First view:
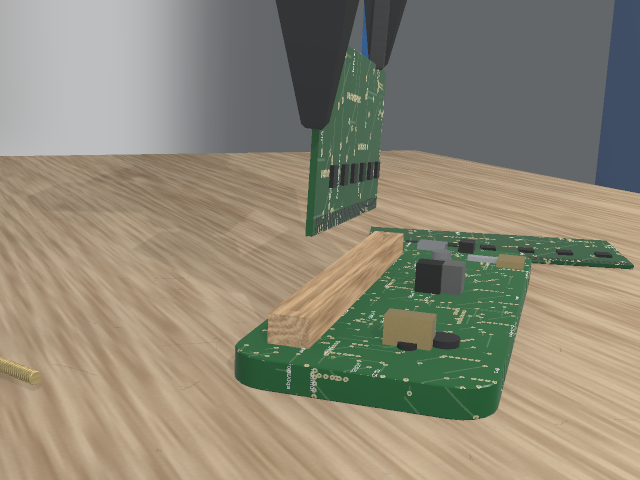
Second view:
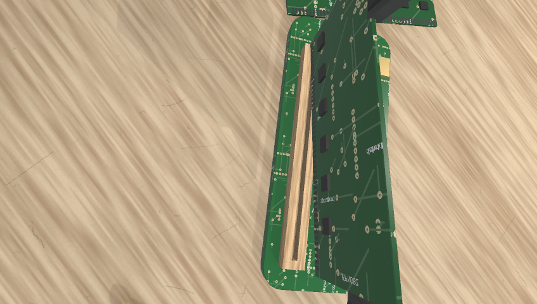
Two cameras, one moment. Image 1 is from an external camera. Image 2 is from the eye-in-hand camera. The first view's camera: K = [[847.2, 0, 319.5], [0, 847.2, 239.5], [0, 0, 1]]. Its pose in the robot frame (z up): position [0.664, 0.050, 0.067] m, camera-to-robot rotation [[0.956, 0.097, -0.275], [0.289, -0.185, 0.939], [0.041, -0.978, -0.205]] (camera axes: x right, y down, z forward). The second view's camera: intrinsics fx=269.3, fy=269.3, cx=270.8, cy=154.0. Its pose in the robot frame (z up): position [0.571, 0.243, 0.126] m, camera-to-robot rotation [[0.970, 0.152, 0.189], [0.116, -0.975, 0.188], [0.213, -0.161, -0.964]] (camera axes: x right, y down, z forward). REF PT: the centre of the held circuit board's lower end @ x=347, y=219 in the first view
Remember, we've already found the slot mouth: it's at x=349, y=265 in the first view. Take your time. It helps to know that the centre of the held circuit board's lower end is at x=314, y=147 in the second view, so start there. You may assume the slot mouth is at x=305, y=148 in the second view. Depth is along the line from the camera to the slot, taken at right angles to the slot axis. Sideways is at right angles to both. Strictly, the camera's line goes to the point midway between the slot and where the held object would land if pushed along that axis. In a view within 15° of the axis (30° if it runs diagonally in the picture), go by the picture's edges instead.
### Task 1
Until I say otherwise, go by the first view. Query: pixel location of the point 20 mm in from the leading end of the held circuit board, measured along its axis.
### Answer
x=353, y=145
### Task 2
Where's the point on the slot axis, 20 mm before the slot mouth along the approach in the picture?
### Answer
x=353, y=193
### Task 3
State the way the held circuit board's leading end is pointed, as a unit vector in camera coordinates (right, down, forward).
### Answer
[-0.07, 0.99, 0.12]
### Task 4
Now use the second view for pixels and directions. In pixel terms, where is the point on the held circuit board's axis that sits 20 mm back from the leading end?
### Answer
x=336, y=130
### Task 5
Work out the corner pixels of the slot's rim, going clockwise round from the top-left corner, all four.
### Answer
x=311, y=54, x=316, y=55, x=297, y=256, x=292, y=256
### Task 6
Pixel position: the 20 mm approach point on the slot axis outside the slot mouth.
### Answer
x=322, y=138
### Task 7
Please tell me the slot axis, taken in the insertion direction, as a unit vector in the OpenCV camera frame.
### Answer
[-0.21, 0.16, 0.96]
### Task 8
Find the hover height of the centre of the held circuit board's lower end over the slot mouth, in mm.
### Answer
13.1 mm
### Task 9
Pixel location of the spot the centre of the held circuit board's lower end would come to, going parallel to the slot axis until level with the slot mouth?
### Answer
x=303, y=152
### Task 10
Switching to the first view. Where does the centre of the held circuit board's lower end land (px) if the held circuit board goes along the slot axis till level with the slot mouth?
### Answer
x=345, y=266
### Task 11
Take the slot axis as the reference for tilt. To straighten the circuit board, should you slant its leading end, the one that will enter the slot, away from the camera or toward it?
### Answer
away
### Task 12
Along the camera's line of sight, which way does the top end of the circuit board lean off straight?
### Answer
Away from the camera
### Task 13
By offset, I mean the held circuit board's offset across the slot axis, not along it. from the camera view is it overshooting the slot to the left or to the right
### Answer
to the left
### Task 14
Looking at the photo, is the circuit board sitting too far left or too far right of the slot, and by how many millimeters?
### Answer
Too far left, 1.1 mm
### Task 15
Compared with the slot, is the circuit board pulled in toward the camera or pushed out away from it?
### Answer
Pulled in
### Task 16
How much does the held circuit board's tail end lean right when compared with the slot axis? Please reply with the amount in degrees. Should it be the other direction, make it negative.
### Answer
1
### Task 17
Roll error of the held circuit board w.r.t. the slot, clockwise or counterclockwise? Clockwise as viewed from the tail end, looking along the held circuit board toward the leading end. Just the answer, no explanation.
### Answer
counterclockwise
